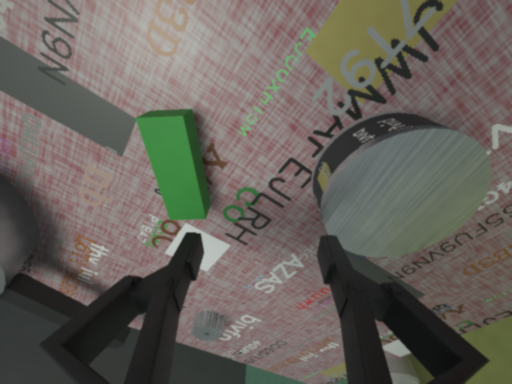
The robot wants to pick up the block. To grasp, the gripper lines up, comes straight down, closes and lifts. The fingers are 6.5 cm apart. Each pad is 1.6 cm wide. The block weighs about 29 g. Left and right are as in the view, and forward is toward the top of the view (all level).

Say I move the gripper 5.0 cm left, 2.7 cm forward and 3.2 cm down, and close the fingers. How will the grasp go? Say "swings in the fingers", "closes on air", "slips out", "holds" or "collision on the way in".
holds

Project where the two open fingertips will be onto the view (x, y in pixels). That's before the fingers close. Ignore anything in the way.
[131, 172] and [234, 173]

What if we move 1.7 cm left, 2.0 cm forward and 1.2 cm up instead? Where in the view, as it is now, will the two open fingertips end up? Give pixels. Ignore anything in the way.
[156, 230] and [293, 233]

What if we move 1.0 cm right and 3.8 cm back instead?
[225, 283] and [324, 286]

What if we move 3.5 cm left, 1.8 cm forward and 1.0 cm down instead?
[140, 205] and [256, 207]
